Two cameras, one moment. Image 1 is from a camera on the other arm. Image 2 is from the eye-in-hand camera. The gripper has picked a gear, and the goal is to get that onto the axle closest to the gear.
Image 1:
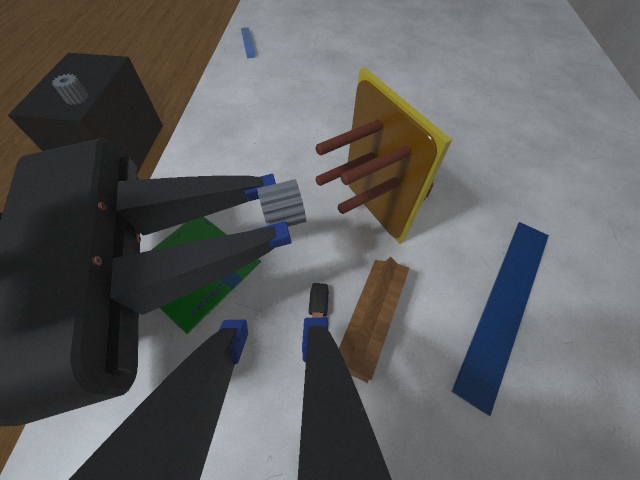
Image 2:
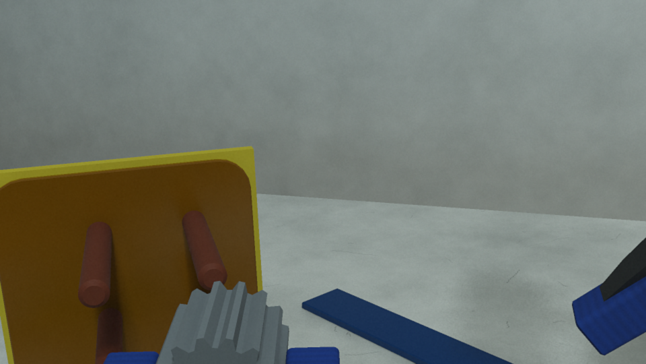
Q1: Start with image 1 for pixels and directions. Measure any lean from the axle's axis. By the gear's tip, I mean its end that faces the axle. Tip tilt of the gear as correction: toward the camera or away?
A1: As correction, the tip should be tilted 12.9° away from the camera.
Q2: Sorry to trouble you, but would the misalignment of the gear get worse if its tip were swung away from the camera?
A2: No
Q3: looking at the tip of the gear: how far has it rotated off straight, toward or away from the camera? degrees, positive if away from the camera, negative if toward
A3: -12.9°
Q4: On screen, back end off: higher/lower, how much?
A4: Higher, 10.4°
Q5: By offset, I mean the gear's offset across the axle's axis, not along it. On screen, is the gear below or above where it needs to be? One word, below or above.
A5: below
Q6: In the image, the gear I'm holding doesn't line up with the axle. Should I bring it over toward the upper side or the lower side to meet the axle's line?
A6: upper
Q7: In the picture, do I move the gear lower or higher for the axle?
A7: Move it higher in the picture.
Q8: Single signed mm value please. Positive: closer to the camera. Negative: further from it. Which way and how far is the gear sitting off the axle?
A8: -1.0
